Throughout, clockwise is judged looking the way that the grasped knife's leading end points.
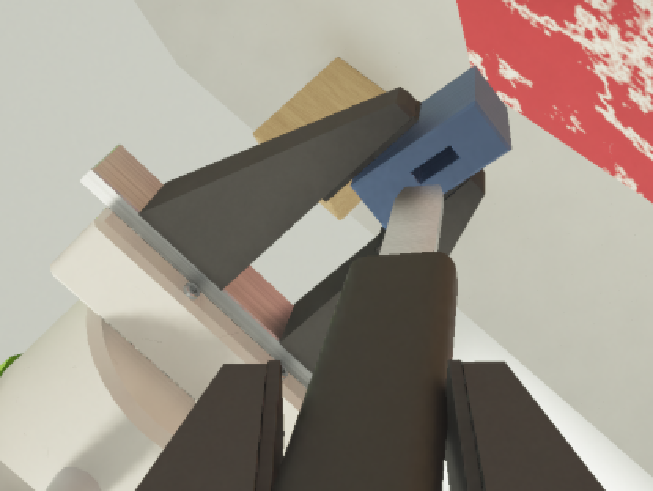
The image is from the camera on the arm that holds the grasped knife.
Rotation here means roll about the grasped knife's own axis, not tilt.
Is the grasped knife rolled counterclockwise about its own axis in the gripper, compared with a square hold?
yes
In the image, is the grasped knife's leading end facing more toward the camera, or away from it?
away
